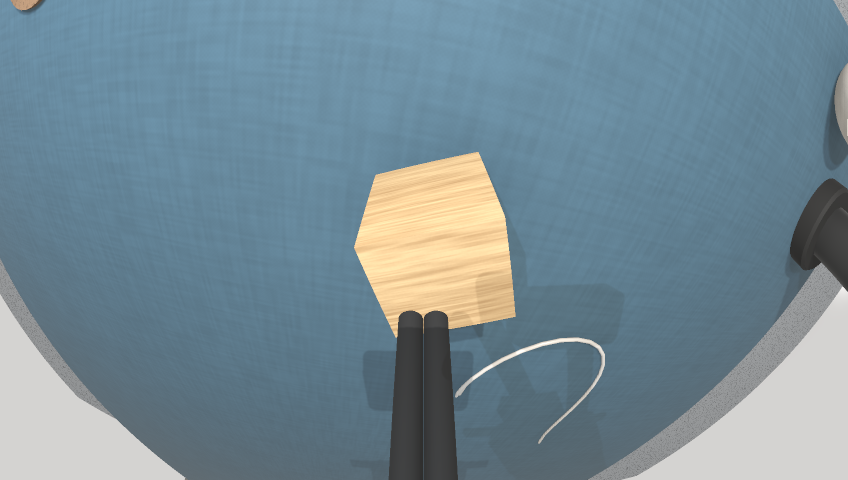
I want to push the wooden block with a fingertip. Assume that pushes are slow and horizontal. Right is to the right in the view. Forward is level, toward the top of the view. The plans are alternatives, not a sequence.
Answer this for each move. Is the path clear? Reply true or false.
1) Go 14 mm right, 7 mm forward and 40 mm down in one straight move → false
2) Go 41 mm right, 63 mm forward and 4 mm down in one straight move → true
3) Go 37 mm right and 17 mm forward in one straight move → true
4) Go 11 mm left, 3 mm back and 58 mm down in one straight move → false
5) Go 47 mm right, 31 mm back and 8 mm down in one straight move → true
